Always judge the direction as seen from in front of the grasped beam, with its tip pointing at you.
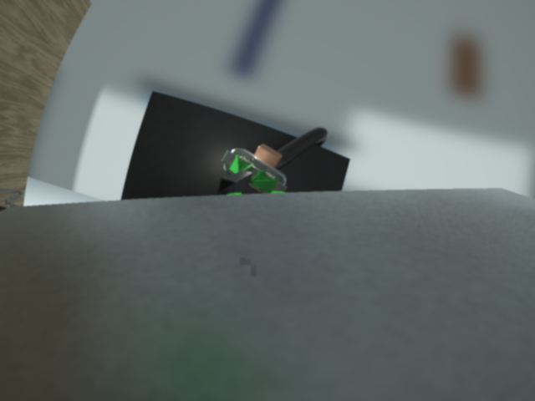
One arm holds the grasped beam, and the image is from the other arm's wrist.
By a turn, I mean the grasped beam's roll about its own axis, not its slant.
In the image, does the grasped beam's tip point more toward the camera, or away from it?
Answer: Toward

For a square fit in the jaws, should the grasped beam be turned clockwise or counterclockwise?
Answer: Clockwise
